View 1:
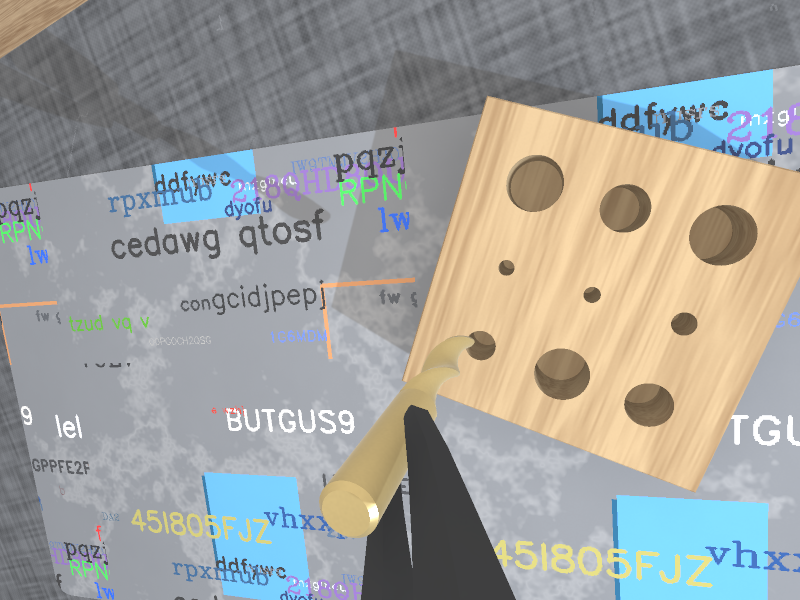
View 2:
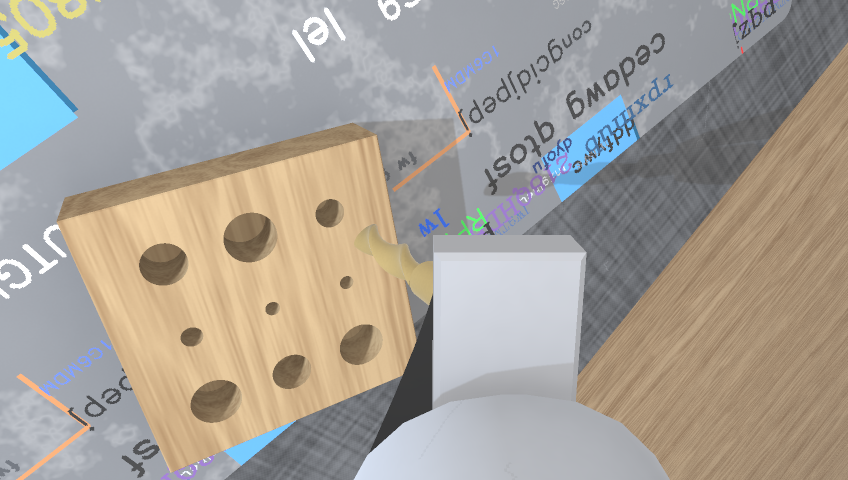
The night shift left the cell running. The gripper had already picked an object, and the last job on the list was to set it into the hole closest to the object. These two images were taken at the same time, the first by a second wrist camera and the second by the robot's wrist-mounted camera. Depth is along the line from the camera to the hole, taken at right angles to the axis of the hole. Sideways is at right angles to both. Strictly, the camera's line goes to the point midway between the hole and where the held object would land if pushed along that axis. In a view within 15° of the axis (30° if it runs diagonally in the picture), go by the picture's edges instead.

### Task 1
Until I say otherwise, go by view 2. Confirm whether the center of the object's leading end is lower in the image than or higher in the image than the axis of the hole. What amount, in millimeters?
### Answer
Lower, 3.5 mm
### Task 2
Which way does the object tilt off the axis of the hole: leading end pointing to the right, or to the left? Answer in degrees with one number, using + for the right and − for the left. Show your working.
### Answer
Leading end at [365, 235]
50 mm back along its center line: [418, 273]
If it were straight, that would be at [417, 285]
The difference has a component of 0.8 px to the right
At about 2.89 px/mm, that's 0.8 / 2.89 = 0.3 mm
Its tail end leans asin(0.3 / 50) = 0° that way
Answer: 0
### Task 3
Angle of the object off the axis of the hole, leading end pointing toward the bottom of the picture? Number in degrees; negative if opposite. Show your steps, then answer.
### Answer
Leading end at [365, 235]
50 mm back along its center line: [418, 273]
If it were straight, that would be at [417, 285]
The difference has a component of 11.6 px toward the top of the picture
At about 2.84 px/mm, that's 11.6 / 2.84 = 4.1 mm
Its tail end leans asin(4.1 / 50) = 5° that way, so its leading end points toward the bottom of the picture
Answer: 5
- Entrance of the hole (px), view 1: [480, 345]
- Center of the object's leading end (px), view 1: [458, 342]
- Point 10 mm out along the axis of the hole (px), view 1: [477, 352]
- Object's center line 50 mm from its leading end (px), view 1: [421, 399]
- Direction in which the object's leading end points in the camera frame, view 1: [0.31, -0.23, 0.92]
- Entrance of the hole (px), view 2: [329, 213]
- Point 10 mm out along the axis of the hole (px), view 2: [337, 220]
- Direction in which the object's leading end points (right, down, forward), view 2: [-0.42, -0.25, 0.87]
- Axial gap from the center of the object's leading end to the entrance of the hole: 22.4 mm
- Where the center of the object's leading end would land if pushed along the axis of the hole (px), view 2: [347, 218]
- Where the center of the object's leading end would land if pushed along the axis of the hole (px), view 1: [467, 329]
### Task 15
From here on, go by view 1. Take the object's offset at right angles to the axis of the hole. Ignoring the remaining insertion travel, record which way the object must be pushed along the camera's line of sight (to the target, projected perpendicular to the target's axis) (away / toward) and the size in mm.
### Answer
Away, 3.4 mm
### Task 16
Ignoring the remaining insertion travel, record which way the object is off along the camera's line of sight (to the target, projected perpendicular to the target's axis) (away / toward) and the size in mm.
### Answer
Toward, 3.4 mm
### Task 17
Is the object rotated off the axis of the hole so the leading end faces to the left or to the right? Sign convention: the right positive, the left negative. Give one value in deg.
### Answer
0
